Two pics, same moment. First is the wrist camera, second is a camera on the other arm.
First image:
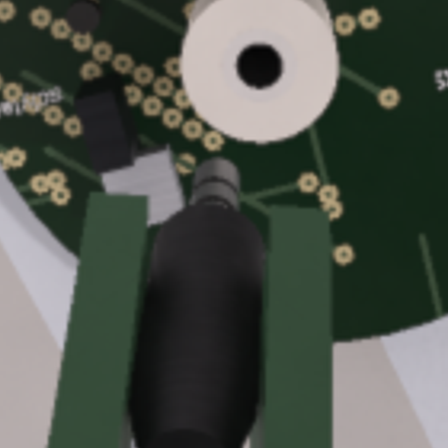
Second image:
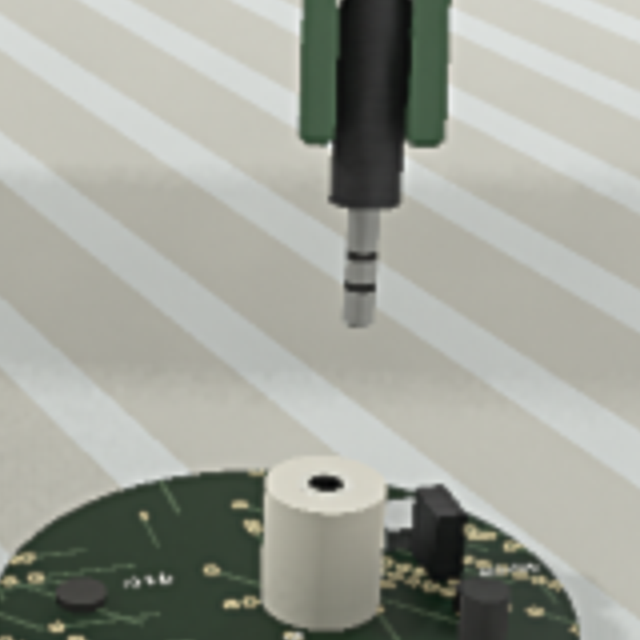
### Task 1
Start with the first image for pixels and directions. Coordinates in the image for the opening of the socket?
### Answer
(259, 65)
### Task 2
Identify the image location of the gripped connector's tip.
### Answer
(217, 176)
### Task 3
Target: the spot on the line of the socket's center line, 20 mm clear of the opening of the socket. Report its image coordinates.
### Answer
(258, 121)
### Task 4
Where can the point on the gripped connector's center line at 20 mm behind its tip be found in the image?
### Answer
(204, 292)
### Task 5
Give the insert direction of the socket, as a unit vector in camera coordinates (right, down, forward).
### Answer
[0.11, -0.36, 0.92]
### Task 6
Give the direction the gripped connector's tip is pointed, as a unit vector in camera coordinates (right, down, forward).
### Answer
[0.12, -0.47, 0.87]
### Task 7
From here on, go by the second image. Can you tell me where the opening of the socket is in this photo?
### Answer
(325, 483)
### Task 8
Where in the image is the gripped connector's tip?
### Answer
(357, 325)
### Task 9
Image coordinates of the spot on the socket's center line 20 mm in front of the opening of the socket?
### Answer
(334, 320)
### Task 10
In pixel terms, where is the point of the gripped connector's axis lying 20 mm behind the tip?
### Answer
(367, 147)
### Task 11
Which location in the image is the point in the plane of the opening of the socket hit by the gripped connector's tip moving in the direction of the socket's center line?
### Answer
(350, 462)
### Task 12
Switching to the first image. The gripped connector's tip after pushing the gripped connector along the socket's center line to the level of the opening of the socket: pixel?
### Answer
(223, 123)
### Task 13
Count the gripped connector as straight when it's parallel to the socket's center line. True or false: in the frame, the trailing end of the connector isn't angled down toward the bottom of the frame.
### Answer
False
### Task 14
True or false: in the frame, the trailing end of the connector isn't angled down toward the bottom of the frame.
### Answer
False
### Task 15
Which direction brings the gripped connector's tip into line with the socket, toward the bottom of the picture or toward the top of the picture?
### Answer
Up
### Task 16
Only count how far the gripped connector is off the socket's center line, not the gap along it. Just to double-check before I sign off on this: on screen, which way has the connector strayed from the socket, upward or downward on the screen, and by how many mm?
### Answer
Downward, 5.2 mm
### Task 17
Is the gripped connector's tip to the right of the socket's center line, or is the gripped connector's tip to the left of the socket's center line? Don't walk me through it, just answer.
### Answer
Left
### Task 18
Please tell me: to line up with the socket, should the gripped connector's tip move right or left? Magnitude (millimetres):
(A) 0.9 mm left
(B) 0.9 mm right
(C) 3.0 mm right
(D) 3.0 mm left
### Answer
C
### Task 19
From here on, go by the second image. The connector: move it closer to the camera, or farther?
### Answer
Closer
